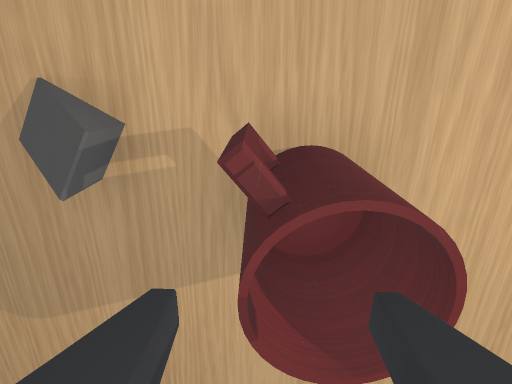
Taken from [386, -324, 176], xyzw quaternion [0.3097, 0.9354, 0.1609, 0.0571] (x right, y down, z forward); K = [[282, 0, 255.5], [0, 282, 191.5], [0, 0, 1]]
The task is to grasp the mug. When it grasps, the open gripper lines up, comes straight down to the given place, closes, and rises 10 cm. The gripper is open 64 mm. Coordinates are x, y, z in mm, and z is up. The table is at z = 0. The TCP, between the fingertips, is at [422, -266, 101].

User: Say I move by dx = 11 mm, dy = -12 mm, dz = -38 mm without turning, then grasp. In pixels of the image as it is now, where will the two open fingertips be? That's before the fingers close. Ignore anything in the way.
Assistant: [164, 239] and [305, 241]

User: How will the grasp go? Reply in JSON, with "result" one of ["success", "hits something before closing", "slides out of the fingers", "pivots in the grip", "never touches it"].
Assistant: {"result": "success"}
